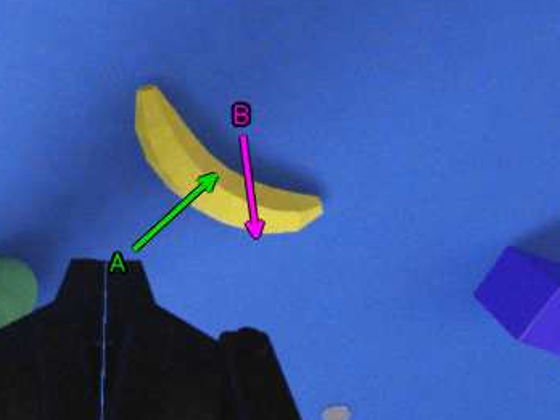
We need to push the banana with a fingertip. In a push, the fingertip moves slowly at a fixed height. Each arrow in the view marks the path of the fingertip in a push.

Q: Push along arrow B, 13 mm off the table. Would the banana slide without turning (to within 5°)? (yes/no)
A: no
